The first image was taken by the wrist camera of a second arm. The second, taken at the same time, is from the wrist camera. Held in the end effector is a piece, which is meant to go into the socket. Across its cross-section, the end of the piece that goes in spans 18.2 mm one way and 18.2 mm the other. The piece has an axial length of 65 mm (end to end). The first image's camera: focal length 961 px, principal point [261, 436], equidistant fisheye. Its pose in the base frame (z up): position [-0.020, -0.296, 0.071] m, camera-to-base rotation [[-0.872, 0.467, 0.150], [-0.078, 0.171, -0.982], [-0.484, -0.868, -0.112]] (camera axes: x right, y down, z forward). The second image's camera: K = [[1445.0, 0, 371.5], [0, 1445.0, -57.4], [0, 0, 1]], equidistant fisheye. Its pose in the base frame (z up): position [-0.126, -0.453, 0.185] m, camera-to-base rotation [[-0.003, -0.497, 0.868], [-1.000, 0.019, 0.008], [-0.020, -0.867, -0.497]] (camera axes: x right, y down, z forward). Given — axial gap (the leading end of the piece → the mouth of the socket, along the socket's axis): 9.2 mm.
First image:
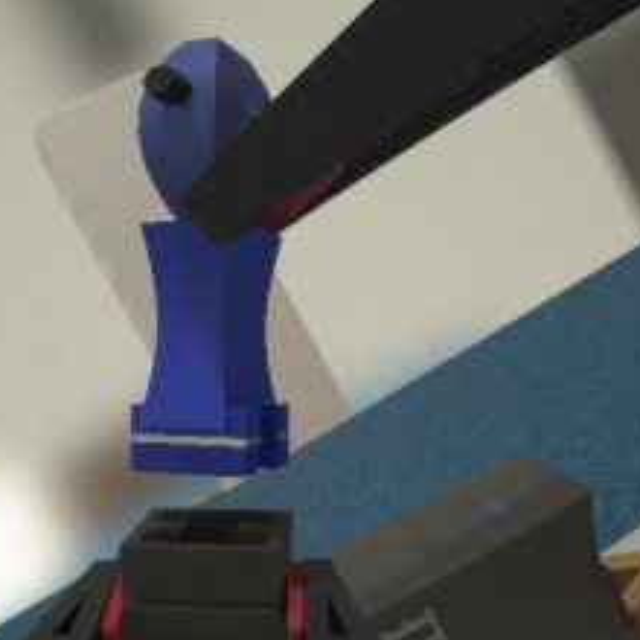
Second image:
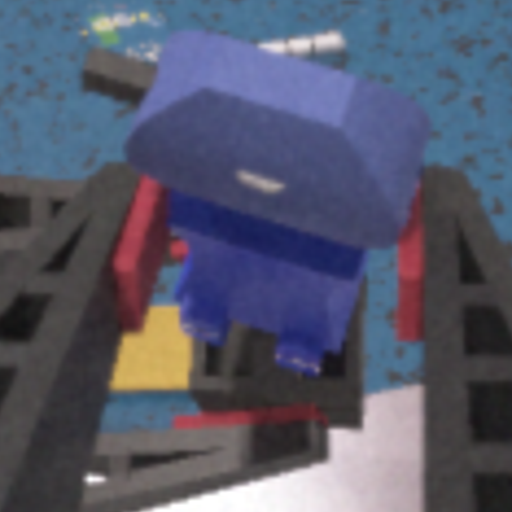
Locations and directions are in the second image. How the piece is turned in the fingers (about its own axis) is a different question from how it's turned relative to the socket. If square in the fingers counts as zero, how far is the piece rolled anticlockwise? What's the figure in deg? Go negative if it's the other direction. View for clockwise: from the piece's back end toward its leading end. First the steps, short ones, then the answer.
Across its leading end, its midline runs from [207, 272] to [333, 312]
Square in the fingers, that would run from [204, 289] to [336, 295]
So it's rolled about 15° clockwise
So: -15
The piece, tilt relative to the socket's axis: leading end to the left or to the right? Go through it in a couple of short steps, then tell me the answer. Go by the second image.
Leading end at [270, 292]
50 mm back along its center line: [278, 145]
If it were straight, that would be at [230, 140]
The difference has a component of 45.6 px to the right
At about 10.08 px/mm, that's 45.6 / 10.08 = 4.5 mm
Its back end leans asin(4.5 / 50) = 5° that way, so its leading end points to the left
So: Left
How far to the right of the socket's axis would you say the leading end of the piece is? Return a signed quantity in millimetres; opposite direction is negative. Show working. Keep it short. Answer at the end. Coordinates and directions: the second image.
Leading end at [270, 292], socket at [277, 310]
Gap along the axis ≈ 9.2 mm
Pushed straight in, it lands at [275, 312]
Its miss has a component of 1.9 px to the left
Scale that way ≈ 7.31 px/mm
Offset = 1.9 / 7.31 = 0.3 mm
So: -0.3
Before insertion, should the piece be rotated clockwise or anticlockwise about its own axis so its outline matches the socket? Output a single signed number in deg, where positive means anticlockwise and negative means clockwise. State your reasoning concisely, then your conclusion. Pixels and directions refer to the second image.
Across its leading end, its midline runs from [207, 272] to [333, 312]
Matched to the socket, that would run from [204, 289] to [336, 295]
So it's rolled about 15° clockwise
So: 15
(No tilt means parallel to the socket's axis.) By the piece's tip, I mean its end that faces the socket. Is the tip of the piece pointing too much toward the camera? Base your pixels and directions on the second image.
No
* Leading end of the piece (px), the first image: [212, 468]
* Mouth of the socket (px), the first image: [211, 527]
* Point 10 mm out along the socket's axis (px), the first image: [210, 463]
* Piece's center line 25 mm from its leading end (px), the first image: [213, 303]
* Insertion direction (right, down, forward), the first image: [0.00, 0.99, 0.17]
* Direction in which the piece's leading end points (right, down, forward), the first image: [-0.01, 1.00, 0.08]
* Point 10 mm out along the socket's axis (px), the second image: [271, 288]
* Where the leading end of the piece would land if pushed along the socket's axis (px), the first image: [213, 527]
